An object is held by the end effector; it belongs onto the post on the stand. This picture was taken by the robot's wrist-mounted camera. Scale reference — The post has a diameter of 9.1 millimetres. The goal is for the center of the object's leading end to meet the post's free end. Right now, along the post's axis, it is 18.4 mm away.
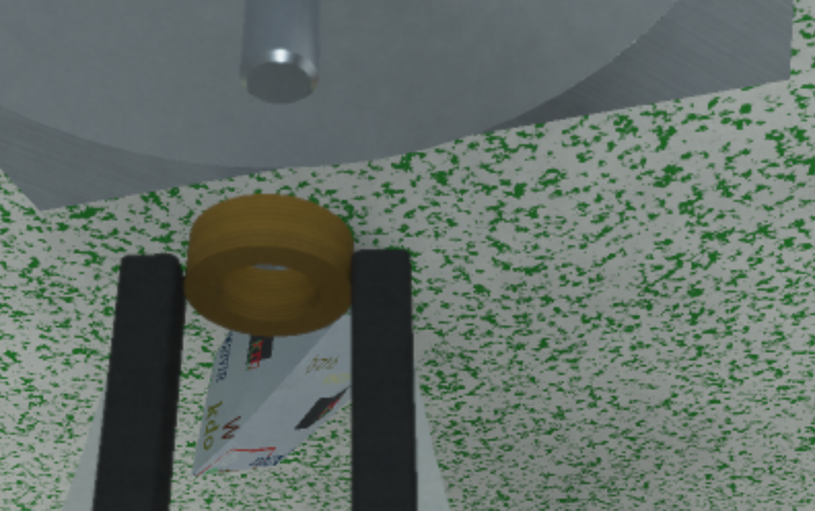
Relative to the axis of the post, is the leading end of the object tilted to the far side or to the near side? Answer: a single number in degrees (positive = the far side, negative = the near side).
2
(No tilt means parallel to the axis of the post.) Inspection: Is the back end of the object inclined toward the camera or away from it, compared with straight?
The back end is inclined 2° toward the camera.
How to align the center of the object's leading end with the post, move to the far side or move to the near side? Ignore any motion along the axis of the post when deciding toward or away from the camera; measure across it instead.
Near side
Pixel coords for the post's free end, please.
(278, 83)
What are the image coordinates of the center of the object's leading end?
(271, 241)
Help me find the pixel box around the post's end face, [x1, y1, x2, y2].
[246, 61, 311, 104]
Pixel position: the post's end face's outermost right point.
(311, 85)
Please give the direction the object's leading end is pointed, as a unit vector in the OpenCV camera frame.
[0.03, -0.84, 0.55]
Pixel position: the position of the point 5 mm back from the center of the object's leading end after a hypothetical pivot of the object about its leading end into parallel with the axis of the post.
(269, 281)
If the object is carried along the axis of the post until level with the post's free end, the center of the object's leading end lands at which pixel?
(278, 110)
